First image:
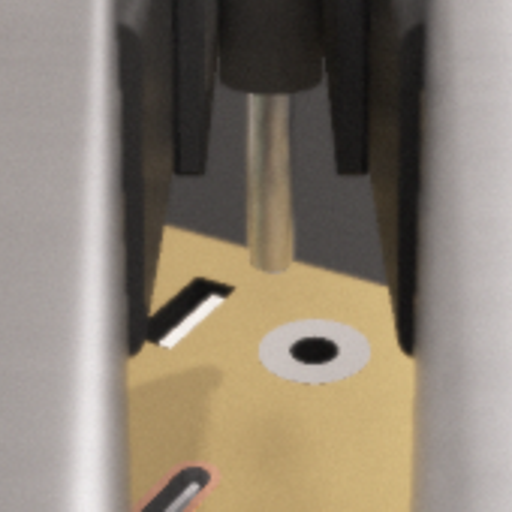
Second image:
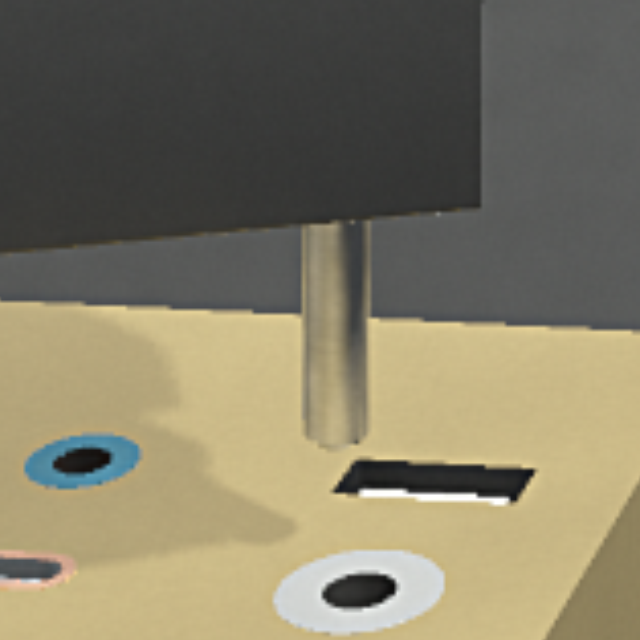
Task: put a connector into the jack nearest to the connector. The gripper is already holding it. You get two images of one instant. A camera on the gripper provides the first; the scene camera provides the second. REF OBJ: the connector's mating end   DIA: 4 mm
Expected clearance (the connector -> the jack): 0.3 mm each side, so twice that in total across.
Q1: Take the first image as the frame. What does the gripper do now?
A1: Swing the connector's back end 6° closer to the camera, pivoting on its bottom. Shift the connector 3.8 mm right. Then slide it straight in.
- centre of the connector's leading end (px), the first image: [271, 268]
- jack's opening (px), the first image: [314, 350]
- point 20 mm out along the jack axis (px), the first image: [311, 153]
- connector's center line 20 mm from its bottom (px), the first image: [271, 56]
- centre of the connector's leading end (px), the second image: [336, 439]
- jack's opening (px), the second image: [359, 591]
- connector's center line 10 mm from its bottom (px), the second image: [335, 290]
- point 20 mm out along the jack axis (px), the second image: [322, 294]
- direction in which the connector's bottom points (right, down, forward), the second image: [-0.05, 0.91, 0.40]
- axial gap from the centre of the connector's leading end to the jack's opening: 8.5 mm
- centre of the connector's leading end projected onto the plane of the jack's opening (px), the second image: [351, 562]
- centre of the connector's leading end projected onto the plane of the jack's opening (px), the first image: [272, 350]
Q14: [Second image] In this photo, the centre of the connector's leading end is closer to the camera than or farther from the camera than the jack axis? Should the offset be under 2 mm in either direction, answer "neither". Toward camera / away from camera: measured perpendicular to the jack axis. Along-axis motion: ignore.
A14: farther
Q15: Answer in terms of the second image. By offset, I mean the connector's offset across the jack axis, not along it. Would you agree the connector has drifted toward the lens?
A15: No
